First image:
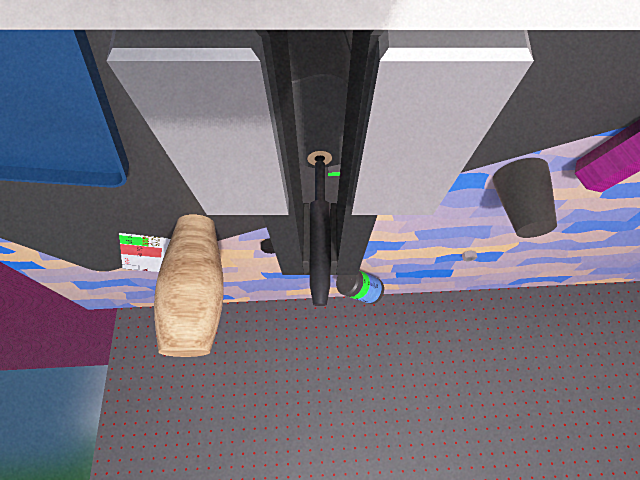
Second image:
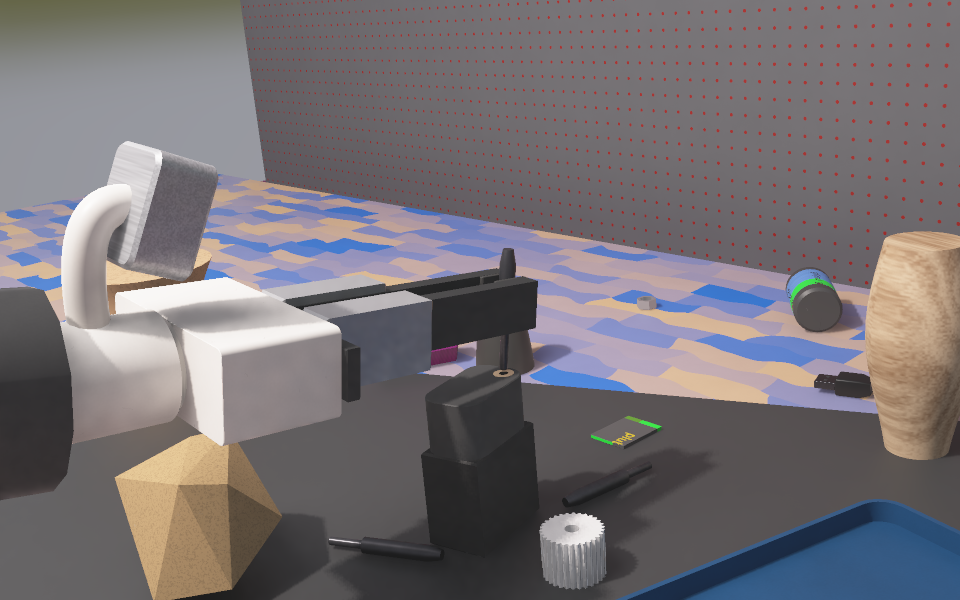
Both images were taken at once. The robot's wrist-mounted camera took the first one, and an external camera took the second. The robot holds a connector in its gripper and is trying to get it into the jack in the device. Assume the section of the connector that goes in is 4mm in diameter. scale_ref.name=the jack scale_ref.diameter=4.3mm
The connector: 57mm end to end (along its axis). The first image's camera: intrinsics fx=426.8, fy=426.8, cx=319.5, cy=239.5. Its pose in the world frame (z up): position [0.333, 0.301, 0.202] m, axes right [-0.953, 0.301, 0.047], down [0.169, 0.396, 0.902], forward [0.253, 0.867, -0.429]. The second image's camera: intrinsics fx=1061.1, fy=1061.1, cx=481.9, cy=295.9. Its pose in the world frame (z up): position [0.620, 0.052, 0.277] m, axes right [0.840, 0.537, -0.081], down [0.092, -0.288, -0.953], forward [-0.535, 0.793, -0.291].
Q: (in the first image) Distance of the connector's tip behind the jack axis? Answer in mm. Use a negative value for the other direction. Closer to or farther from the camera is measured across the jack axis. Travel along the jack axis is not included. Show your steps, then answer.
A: The first image: tip at (319, 162), jack at (319, 158)
The second image: tip at (503, 369), jack at (503, 373)
Let g be the gap along the axis, d the offset away from the first image's camera, and s the offset to the right in the first image
s ≈ 0.0 mm
In the first image it looks 1.5 mm out along the axis: 0.81 g + 0.59 d = 1.5
In the second image it looks 0.0 mm across the axis (right is positive): 0.75 d - 0.66 s = 0.0
Solving: g = 1.9 mm, d = 0.0 mm
So: 0.0
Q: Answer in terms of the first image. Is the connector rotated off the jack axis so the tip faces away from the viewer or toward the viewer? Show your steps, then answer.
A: If it were straight, the connector would be seen about 54° from end-on
It's seen about 61° from end-on
Its back end leans 61 - 54 = 7° away from the viewer, so its tip points toward the viewer
So: Toward
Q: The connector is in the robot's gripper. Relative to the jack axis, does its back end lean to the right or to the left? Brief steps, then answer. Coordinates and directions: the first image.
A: Tip at (319, 162)
50 mm back along its center line: (319, 286)
If it were straight, that would be at (326, 281)
The difference has a component of 7.1 px to the left
At about 2.85 px/mm, that's 7.1 / 2.85 = 2.5 mm
Its back end leans asin(2.5 / 50) = 3° that way, so its tip points to the right
So: Left
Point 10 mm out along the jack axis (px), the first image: (320, 179)
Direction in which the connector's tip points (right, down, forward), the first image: [0.00, -0.95, 0.33]
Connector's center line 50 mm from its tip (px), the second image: (507, 263)
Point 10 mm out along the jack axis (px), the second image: (502, 352)
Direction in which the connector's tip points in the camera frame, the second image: [-0.03, 0.97, 0.26]
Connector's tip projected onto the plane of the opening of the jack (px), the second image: (503, 373)
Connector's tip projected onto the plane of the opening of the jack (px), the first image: (319, 158)
